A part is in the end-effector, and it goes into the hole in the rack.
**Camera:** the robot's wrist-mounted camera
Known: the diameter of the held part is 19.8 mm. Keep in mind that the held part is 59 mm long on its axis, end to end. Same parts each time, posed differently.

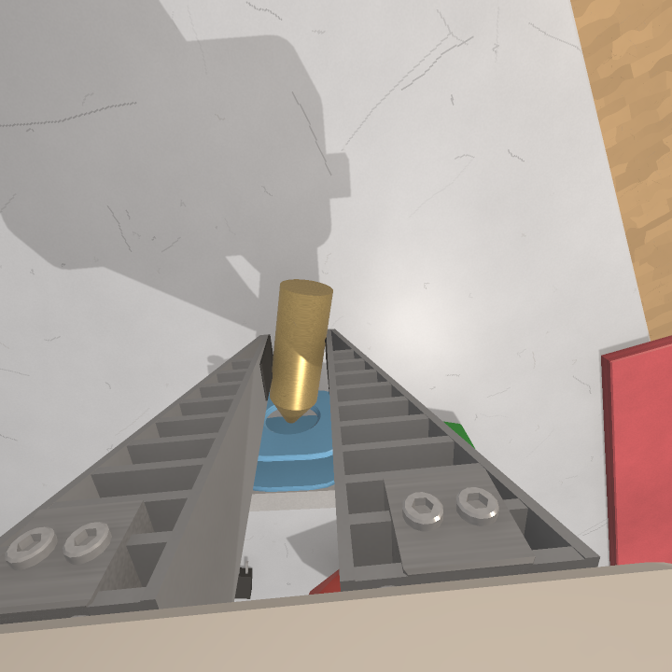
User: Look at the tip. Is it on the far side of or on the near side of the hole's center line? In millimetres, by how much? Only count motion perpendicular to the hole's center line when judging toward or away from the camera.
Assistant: 3.6 mm to the near side
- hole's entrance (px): (291, 416)
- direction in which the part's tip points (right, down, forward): [-0.14, 0.91, 0.38]

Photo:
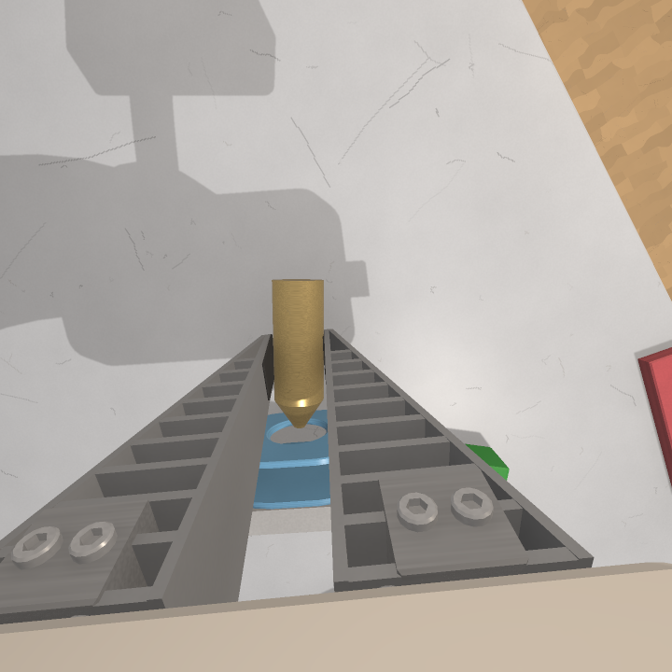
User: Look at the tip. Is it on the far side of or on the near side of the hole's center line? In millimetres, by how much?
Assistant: 2.4 mm to the far side
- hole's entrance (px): (298, 430)
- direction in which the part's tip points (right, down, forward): [-0.01, 0.99, 0.17]

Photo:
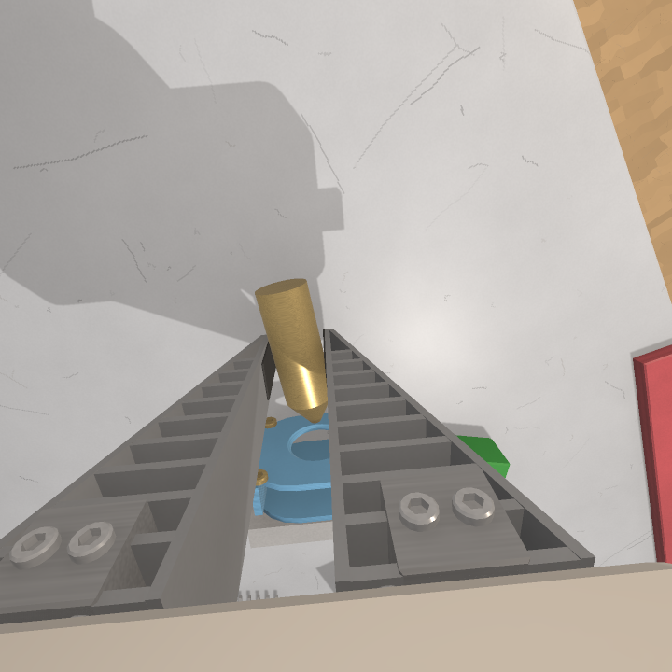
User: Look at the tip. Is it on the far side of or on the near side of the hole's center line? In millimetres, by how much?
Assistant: 3.9 mm to the far side
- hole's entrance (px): (317, 441)
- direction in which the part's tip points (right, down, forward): [0.20, 0.92, 0.35]

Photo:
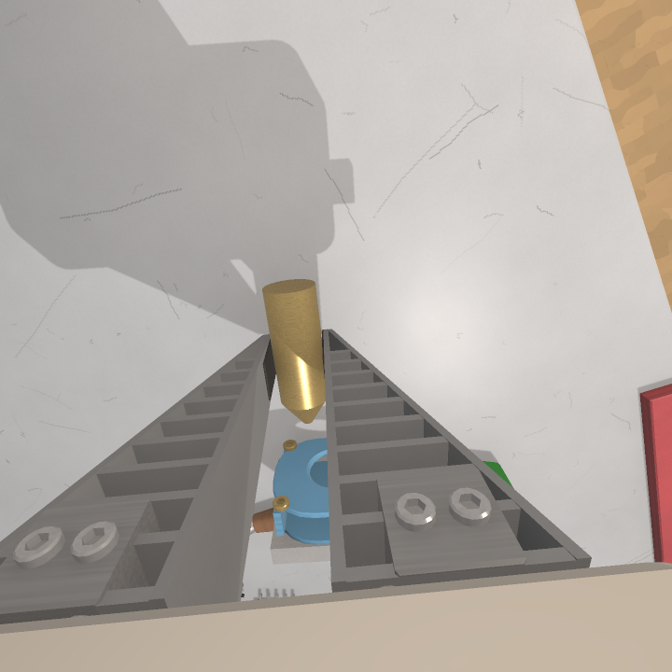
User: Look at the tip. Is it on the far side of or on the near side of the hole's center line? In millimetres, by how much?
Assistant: 0.8 mm to the near side
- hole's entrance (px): (334, 467)
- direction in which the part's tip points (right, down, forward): [0.09, 0.92, 0.37]

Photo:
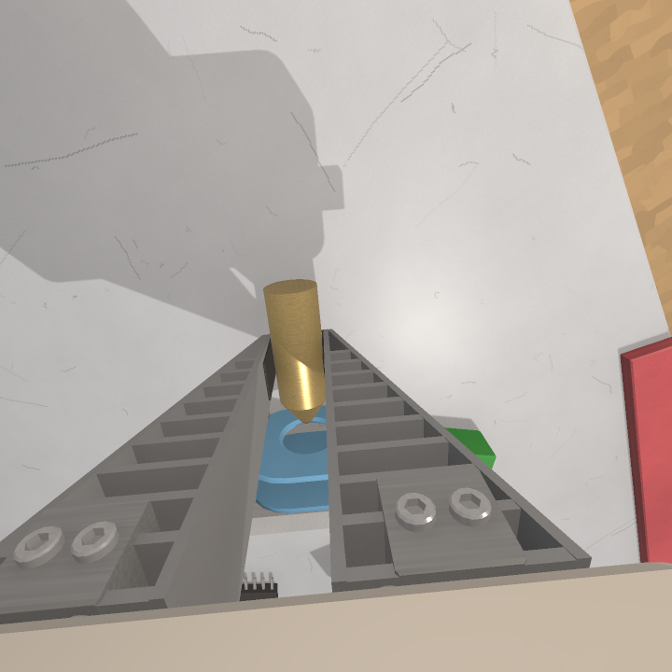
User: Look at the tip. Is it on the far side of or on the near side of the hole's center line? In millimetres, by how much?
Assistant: 0.0 mm
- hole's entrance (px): (308, 434)
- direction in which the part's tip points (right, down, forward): [0.08, 0.92, 0.38]

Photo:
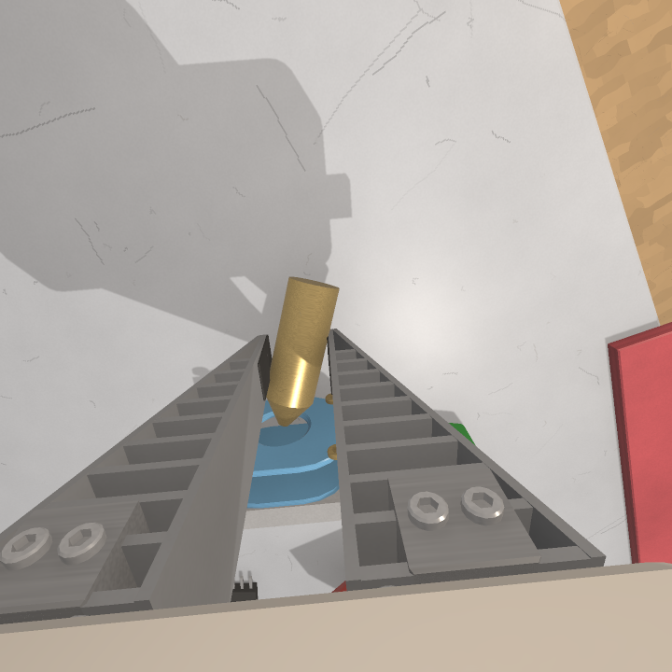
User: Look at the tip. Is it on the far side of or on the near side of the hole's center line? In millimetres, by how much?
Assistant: 1.3 mm to the near side
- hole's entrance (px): (280, 426)
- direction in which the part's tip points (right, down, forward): [-0.22, 0.95, 0.20]

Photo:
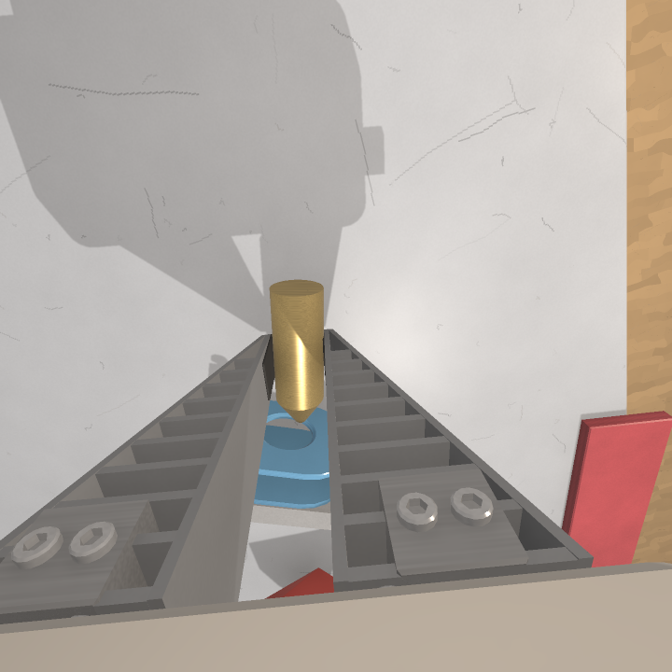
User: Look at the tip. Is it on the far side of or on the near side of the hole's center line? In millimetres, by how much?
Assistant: 0.5 mm to the near side
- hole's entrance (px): (287, 430)
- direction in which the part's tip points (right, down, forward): [-0.01, 0.91, 0.41]

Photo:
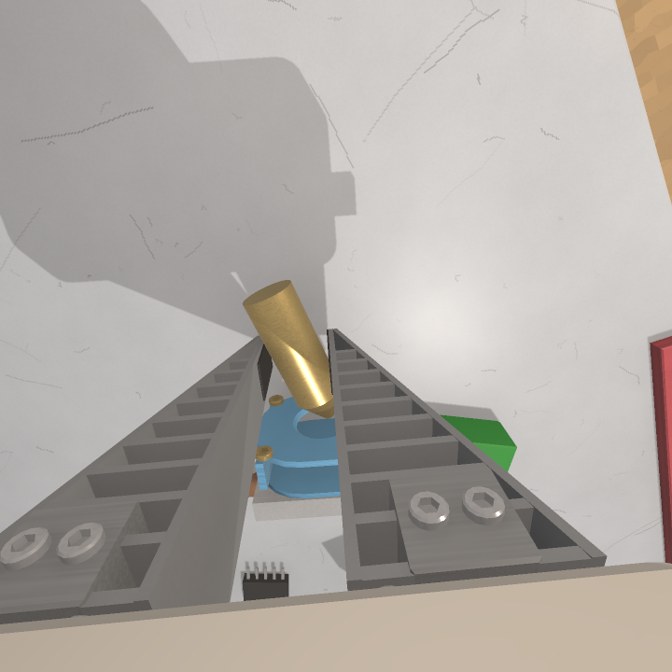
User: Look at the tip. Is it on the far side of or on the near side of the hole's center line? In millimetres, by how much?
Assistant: 1.5 mm to the far side
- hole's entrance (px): (323, 419)
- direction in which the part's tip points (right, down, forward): [0.39, 0.84, 0.37]
